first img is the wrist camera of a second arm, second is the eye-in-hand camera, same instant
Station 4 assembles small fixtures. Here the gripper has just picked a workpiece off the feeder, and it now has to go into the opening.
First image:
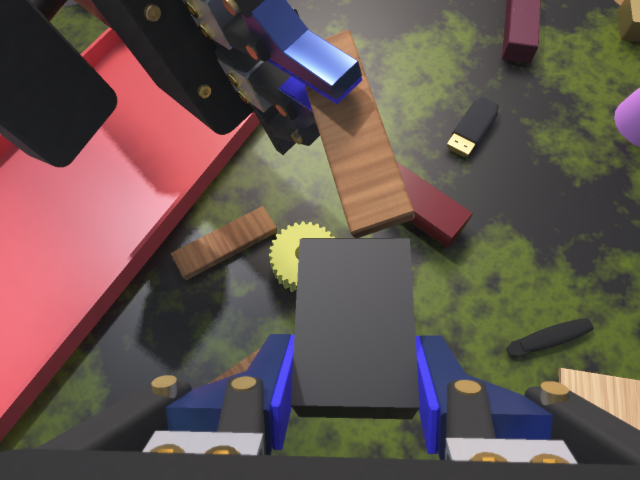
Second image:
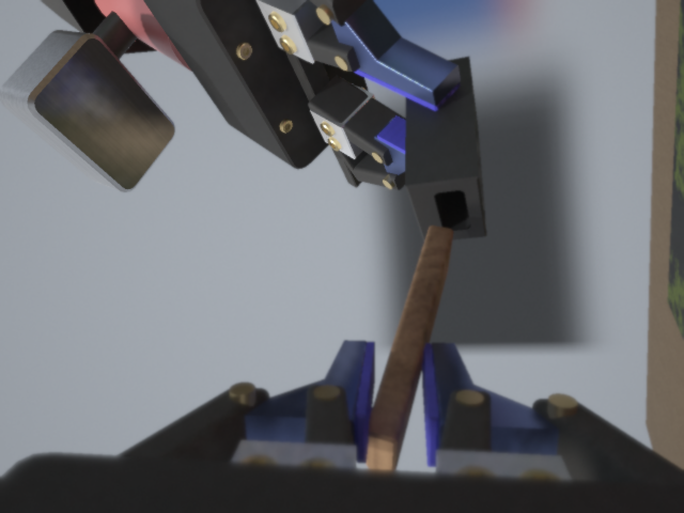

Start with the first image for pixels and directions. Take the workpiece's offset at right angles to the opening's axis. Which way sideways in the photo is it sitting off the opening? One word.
right
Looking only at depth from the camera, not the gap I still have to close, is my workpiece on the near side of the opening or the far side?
It's on the near side.
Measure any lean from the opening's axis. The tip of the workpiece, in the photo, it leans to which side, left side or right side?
right
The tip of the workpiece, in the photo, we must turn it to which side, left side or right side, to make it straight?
left
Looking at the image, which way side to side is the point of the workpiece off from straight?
Right
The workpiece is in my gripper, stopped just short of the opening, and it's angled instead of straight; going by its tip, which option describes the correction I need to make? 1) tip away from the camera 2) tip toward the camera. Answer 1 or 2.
2
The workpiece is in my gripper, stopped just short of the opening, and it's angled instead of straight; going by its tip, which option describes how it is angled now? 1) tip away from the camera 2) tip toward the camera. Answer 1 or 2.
1
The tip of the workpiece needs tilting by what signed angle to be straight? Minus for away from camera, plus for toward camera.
+11°
